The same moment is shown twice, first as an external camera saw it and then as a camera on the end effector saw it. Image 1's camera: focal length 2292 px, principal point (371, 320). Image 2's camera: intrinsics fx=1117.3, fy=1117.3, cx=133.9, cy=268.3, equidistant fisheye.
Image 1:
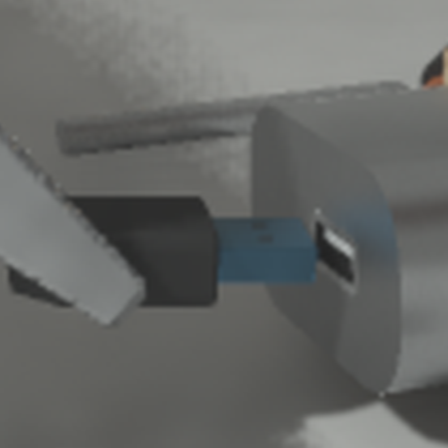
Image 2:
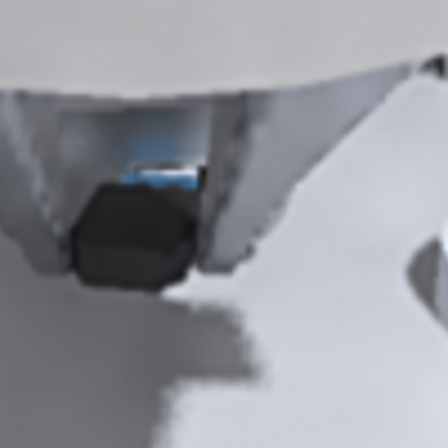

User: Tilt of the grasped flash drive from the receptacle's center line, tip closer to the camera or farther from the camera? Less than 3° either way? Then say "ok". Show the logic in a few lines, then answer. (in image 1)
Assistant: If it were straight, the grasped flash drive would be seen about 71° from end-on
It's seen about 80° from end-on
Its tail end leans 80 - 71 = 9° farther from the camera, so its tip points closer to the camera
Answer: closer
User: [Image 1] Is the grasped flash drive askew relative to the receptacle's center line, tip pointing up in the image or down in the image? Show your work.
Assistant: Tip at (308, 250)
20 mm back along its center line: (142, 250)
If it were straight, that would be at (148, 271)
The difference has a component of 21.6 px up in the image
At about 8.5 px/mm, that's 21.6 / 8.5 = 2.5 mm
Its tail end leans asin(2.5 / 20) = 7° that way, so its tip points down in the image
Answer: down
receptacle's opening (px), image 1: (334, 252)
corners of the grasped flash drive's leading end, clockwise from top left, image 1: (301, 217), (318, 248), (316, 284), (299, 252)
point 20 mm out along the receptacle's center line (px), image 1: (174, 273)
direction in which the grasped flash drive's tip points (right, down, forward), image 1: [0.98, -0.01, 0.20]
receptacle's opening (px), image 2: (170, 179)
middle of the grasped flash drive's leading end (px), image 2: (161, 185)
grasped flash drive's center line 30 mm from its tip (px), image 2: (129, 253)
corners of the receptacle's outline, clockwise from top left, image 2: (133, 167), (205, 165), (206, 191), (134, 193)
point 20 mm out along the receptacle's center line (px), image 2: (173, 230)
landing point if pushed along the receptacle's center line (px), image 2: (161, 178)
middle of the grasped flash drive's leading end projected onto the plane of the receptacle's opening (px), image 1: (330, 247)
